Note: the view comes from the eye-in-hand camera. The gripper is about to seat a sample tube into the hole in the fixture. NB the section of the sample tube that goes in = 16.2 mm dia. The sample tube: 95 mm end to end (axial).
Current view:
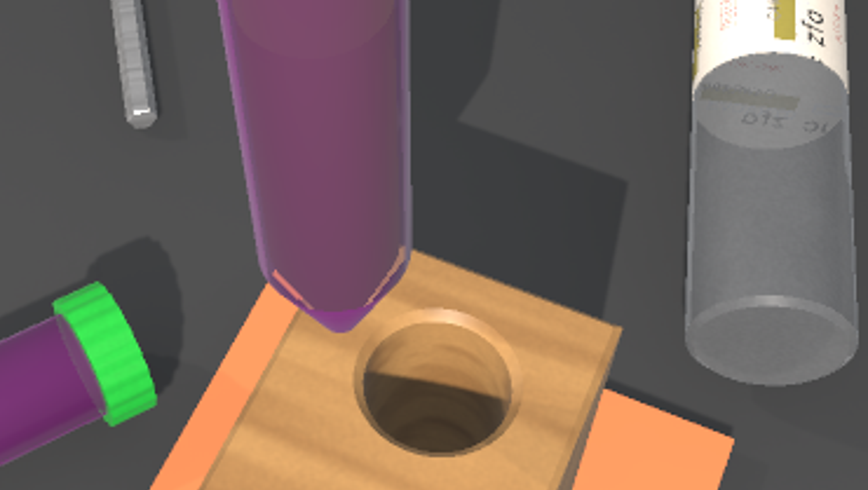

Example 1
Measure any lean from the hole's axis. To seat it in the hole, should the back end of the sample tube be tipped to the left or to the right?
right
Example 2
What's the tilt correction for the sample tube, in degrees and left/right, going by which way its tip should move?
3° left
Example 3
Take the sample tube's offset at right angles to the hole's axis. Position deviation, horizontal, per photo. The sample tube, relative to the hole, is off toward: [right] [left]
Left
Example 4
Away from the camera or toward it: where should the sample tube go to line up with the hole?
Toward it
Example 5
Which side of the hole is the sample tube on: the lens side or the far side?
the far side
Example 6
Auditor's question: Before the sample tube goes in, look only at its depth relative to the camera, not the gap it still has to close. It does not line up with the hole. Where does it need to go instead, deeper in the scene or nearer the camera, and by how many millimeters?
Nearer the camera, 2.0 mm
